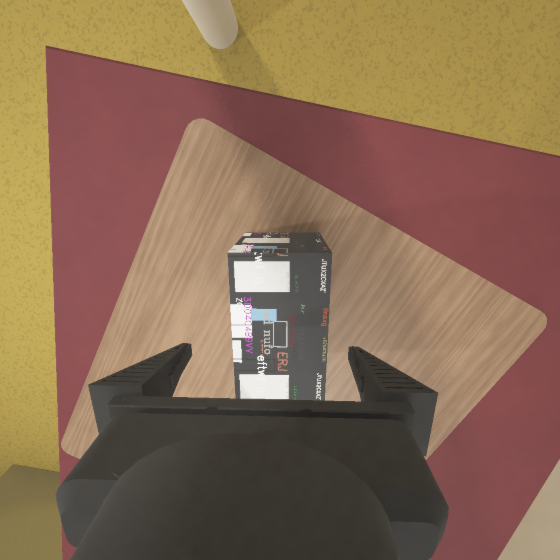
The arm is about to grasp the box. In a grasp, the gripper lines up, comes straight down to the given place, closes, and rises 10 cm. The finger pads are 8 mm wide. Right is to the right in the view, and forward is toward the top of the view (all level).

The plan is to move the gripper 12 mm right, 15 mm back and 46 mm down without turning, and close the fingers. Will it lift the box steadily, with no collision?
Yes.

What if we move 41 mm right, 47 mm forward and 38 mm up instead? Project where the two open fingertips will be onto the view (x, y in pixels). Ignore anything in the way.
(256, 293) and (483, 296)

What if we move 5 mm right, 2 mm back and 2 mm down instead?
(201, 351) and (355, 354)
